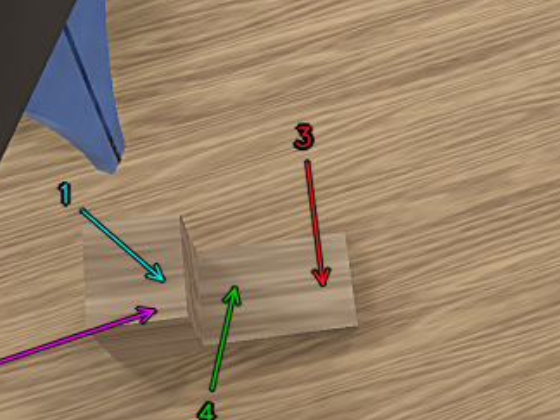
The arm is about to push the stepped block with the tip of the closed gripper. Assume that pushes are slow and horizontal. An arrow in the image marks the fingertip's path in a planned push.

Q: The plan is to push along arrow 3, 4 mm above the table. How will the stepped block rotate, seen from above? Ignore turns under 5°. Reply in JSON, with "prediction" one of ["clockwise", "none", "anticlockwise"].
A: {"prediction": "clockwise"}
